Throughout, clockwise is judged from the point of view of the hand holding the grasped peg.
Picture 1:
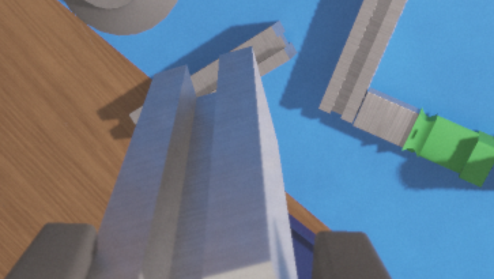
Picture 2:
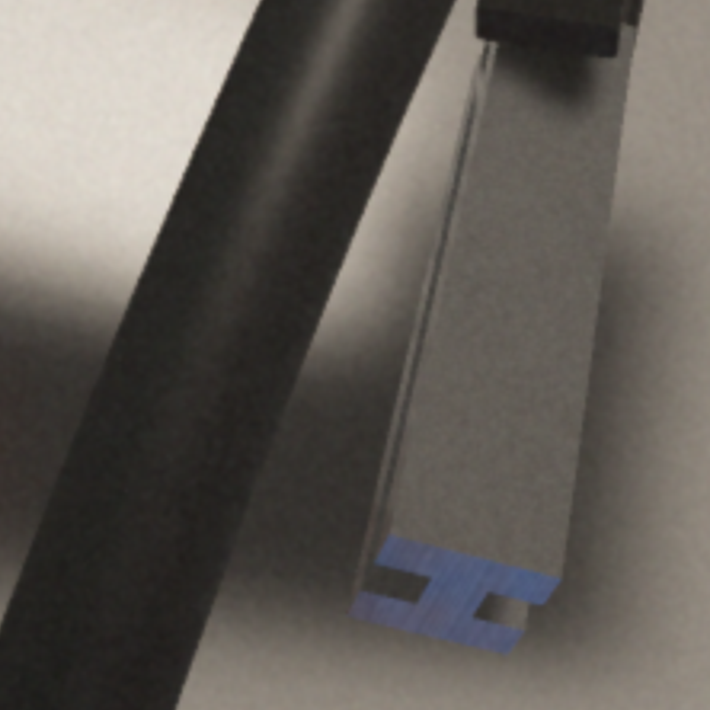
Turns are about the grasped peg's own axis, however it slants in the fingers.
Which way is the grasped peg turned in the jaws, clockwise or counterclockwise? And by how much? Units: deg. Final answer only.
Counterclockwise, 17 degrees
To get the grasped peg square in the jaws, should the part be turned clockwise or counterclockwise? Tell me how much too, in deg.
Clockwise, 17 degrees
